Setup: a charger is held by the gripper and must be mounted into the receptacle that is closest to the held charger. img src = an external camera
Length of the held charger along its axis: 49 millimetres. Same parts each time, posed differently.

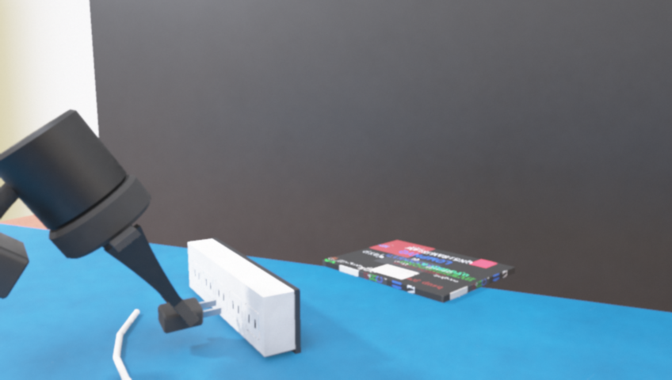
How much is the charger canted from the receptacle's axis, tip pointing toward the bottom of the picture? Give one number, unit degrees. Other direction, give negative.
-2

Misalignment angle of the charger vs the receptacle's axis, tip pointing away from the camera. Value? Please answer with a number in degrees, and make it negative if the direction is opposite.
-1

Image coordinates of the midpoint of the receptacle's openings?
(235, 307)

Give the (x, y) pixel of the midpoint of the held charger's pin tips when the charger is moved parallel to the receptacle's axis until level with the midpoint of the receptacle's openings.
(233, 303)

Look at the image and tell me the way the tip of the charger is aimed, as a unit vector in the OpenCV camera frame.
[0.85, -0.11, 0.51]

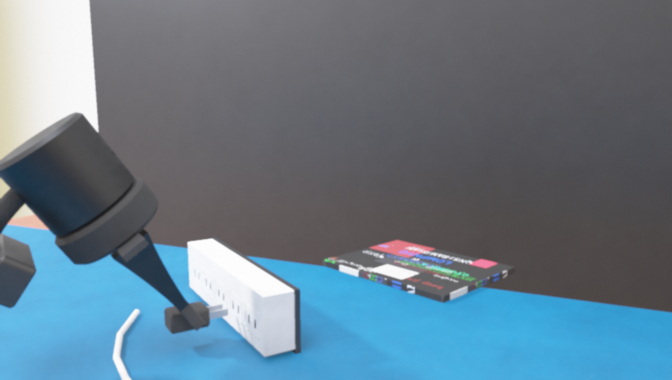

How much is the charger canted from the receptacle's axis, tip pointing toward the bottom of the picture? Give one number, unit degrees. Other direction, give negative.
0

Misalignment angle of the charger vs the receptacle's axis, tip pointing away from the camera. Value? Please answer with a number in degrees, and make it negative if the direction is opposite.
0

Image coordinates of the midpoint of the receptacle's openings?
(235, 307)

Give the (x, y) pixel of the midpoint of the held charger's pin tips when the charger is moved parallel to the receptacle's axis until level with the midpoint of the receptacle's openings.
(235, 307)

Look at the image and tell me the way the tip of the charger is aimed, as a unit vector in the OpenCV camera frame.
[0.86, -0.08, 0.51]

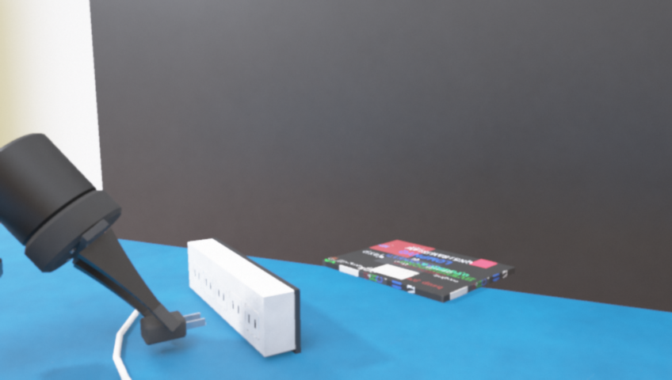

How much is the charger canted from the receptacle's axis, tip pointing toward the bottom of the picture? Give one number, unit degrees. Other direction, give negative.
0

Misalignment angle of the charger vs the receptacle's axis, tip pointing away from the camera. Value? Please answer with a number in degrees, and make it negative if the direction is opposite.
0

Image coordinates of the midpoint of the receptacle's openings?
(235, 307)

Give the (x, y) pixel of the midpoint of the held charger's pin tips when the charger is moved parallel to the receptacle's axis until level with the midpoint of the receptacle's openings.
(234, 312)

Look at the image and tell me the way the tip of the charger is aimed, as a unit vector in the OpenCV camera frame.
[0.85, -0.09, 0.51]

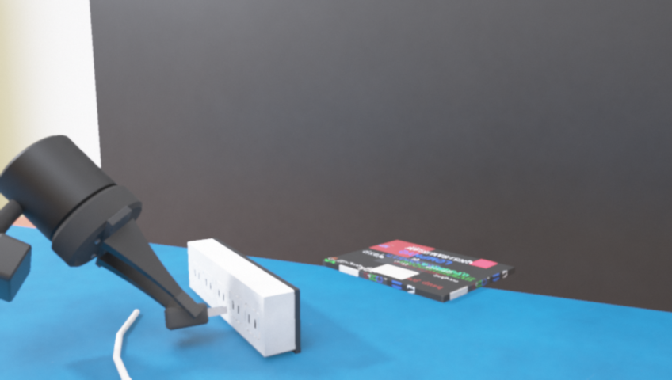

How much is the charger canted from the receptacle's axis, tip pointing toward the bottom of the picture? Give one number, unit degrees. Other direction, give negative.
2

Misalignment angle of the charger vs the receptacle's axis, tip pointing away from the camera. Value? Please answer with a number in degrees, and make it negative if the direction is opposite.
-5

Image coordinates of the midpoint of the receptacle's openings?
(235, 307)

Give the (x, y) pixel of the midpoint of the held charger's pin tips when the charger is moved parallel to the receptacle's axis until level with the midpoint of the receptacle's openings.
(235, 307)

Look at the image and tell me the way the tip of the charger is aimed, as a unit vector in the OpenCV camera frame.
[0.90, -0.08, 0.43]

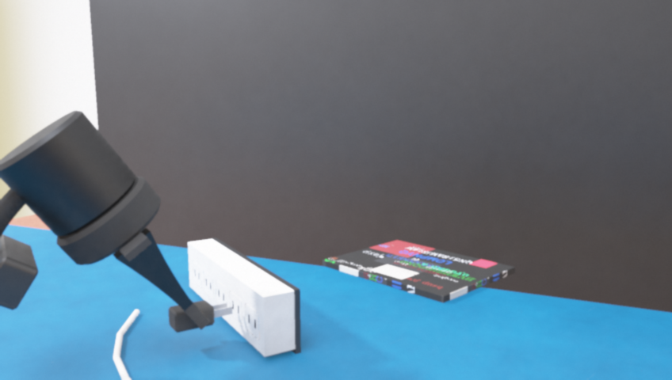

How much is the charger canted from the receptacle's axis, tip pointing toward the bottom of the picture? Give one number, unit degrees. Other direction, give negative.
0

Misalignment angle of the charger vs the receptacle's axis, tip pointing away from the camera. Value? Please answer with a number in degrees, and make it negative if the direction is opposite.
0

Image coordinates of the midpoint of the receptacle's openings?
(235, 307)

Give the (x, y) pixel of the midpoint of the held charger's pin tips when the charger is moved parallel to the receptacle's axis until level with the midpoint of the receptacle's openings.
(237, 306)

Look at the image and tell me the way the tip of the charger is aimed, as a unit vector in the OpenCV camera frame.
[0.86, -0.08, 0.51]

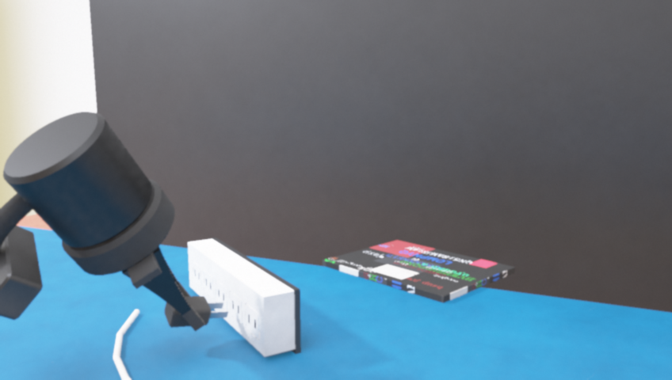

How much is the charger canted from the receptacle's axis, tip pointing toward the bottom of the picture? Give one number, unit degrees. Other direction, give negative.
8

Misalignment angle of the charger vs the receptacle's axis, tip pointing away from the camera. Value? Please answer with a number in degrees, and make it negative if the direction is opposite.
5

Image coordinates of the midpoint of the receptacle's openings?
(235, 307)

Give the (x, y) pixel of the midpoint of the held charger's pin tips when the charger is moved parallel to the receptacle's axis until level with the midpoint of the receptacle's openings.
(235, 307)

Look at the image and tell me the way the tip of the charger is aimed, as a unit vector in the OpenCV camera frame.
[0.83, 0.07, 0.55]
